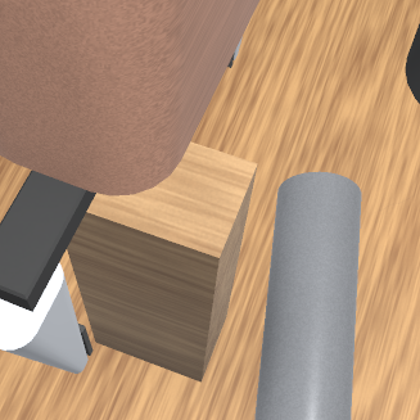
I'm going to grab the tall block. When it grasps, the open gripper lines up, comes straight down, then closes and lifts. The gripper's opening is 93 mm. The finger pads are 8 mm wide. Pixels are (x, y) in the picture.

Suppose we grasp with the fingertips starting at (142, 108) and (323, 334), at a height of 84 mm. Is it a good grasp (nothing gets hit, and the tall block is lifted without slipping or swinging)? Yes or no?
No
